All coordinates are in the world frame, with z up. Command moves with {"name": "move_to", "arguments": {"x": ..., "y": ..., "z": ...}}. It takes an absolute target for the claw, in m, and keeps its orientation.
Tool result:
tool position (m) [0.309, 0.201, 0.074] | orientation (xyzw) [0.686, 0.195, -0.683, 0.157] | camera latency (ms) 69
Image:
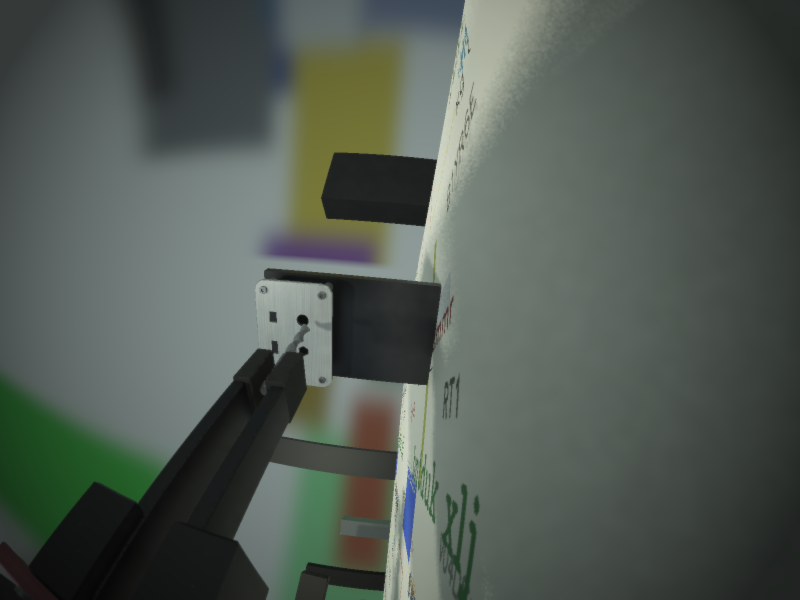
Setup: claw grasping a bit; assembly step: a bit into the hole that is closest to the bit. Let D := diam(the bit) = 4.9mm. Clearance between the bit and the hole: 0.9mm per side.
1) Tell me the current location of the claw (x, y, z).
[0.309, 0.201, 0.074]
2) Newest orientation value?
[0.686, 0.195, -0.683, 0.157]
